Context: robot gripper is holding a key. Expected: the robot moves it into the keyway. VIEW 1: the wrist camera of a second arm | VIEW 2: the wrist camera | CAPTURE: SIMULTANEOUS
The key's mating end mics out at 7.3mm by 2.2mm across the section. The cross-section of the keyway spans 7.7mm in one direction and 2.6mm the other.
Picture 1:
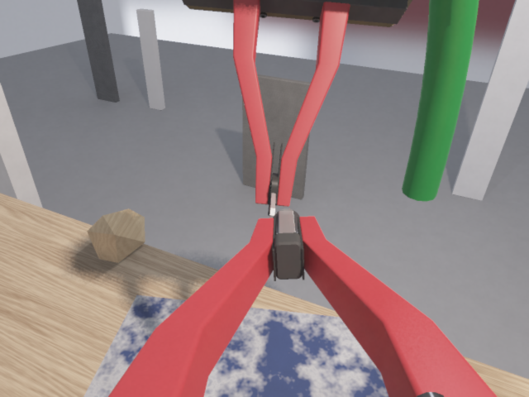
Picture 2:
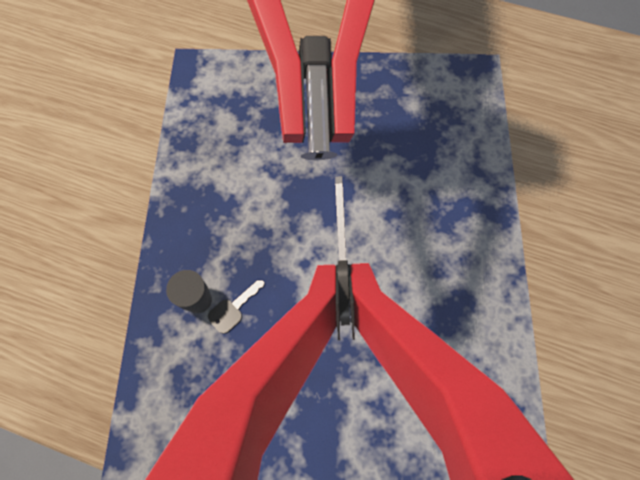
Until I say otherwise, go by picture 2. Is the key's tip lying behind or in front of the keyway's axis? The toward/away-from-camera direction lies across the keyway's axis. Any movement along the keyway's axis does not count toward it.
behind
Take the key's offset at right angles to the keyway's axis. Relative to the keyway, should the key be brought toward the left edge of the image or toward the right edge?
It should be brought toward the left edge.
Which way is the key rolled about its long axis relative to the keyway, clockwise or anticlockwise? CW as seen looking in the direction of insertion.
anticlockwise
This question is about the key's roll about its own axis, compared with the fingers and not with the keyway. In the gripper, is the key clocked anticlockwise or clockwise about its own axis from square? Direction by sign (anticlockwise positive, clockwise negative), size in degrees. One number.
2
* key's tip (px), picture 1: (272, 217)
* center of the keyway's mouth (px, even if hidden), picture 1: (286, 222)
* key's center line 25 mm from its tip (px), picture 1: (272, 202)
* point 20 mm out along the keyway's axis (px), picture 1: (286, 209)
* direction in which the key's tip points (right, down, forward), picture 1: [-0.03, 0.28, -0.96]
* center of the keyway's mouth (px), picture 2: (319, 155)
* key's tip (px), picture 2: (338, 177)
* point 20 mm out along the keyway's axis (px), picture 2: (321, 211)
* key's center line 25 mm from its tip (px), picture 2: (342, 247)
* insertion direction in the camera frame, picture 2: [-0.04, -1.00, 0.07]
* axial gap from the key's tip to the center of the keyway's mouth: 7.9 mm
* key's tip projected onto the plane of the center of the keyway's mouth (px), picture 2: (337, 155)
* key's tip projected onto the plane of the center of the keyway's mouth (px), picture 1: (271, 223)
